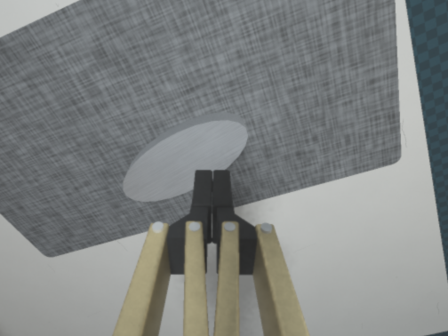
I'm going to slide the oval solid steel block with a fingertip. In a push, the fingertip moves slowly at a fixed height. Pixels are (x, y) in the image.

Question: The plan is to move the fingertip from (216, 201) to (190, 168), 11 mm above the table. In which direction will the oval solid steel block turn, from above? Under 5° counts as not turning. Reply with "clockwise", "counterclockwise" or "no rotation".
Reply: no rotation
